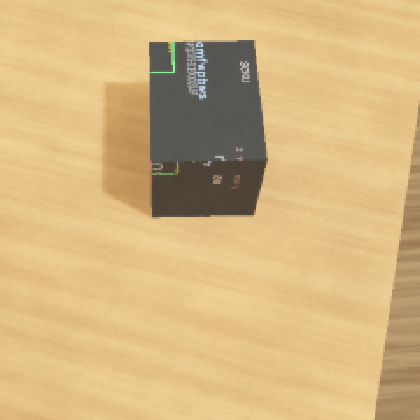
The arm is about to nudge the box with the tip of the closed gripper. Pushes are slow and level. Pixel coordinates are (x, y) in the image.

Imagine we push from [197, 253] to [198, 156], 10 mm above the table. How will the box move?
It slides along with almost no turn.
